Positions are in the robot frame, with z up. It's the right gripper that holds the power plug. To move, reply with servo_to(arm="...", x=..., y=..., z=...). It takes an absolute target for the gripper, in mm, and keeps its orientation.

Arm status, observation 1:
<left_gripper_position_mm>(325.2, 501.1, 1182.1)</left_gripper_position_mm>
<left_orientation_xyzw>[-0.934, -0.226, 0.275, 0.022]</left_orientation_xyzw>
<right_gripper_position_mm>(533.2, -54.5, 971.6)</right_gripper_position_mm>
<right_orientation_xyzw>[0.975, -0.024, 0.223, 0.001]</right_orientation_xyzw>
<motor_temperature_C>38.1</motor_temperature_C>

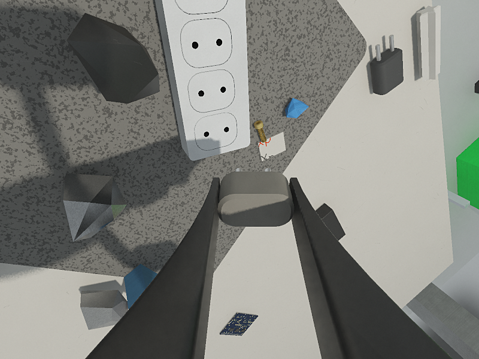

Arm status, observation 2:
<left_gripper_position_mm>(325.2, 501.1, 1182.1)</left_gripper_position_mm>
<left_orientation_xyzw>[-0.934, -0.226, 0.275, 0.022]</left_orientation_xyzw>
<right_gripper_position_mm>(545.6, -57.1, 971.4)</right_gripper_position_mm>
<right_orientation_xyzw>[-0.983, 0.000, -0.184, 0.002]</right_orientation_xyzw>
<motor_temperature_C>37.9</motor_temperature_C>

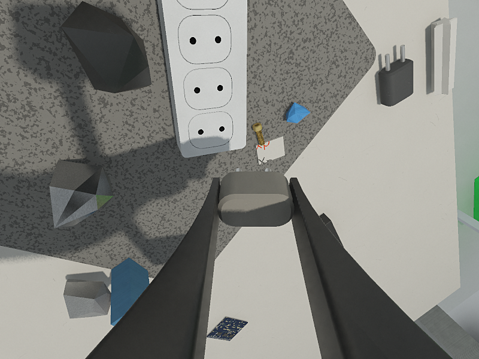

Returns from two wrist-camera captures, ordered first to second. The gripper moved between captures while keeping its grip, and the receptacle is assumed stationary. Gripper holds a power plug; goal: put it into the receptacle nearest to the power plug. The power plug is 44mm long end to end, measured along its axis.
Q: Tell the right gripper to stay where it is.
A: servo_to(arm="right", x=545.6, y=-57.1, z=971.4)

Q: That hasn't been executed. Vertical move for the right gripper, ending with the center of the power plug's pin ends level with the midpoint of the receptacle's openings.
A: servo_to(arm="right", x=545.6, y=-57.1, z=894.1)
